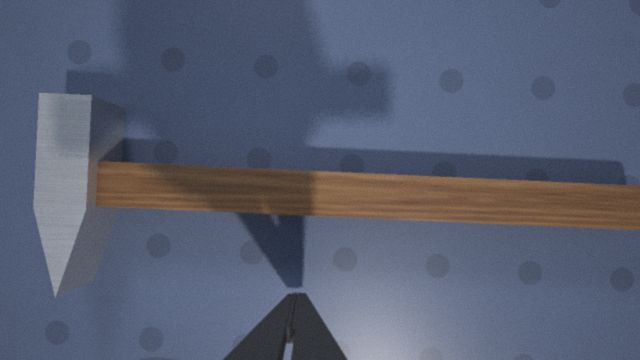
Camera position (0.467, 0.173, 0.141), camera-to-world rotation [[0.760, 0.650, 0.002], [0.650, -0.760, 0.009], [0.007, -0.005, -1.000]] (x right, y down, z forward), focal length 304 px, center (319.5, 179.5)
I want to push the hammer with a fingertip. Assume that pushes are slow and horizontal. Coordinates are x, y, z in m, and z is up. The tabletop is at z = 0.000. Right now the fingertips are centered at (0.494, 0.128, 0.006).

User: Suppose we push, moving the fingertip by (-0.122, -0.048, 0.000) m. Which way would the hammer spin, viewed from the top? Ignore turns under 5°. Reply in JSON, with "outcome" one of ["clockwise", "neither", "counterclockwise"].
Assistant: {"outcome": "clockwise"}

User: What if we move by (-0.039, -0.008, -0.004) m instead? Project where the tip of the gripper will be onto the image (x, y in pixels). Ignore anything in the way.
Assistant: (221, 251)
